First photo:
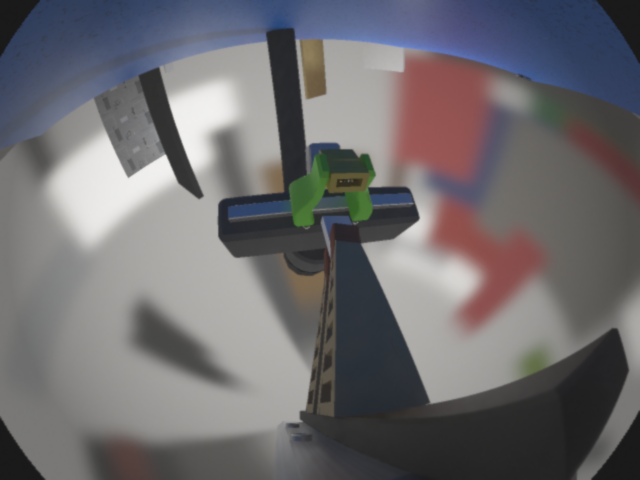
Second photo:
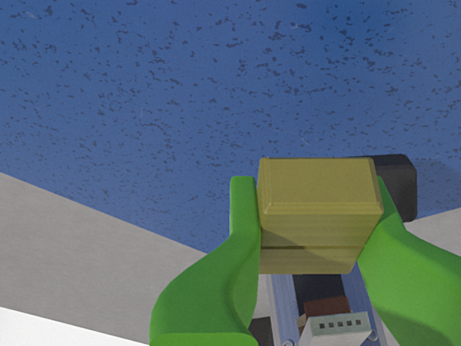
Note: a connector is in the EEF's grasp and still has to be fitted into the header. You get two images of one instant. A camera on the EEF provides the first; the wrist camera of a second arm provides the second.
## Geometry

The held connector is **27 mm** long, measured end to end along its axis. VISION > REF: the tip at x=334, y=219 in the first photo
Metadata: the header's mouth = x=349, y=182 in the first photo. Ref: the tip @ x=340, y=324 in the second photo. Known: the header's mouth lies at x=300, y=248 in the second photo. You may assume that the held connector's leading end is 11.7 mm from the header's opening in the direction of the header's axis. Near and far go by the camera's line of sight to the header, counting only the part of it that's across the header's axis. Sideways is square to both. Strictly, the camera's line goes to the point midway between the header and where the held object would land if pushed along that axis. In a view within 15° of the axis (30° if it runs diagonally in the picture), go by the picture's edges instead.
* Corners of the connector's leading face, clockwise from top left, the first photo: x=322, y=215, x=348, y=215, x=346, y=222, x=320, y=222
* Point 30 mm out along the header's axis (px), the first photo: x=371, y=226
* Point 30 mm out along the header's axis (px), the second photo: x=285, y=297
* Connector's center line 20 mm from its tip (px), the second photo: x=327, y=344
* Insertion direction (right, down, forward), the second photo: [0.01, -0.56, -0.83]
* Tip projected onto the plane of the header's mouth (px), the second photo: x=352, y=306
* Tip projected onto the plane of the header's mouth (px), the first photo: x=328, y=203
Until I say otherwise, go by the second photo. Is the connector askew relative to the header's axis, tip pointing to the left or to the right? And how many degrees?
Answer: Left, 1°
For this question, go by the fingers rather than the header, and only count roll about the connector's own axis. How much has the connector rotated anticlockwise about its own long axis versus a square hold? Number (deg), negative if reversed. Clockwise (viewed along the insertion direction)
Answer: 0
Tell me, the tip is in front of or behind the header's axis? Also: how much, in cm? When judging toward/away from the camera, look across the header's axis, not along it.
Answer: In front, 0.65 cm
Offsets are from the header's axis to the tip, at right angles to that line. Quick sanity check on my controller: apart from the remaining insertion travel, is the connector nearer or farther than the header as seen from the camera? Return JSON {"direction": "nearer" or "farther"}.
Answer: {"direction": "nearer"}
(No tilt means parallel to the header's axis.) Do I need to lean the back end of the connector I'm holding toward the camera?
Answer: Yes.
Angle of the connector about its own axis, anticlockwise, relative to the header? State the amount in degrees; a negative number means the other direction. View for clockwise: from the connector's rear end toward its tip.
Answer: -5
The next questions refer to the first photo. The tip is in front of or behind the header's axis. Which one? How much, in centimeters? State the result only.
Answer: Behind, 0.71 cm
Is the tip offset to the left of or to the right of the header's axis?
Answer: Left
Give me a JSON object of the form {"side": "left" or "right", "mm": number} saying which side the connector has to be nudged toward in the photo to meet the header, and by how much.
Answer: {"side": "right", "mm": 13.9}
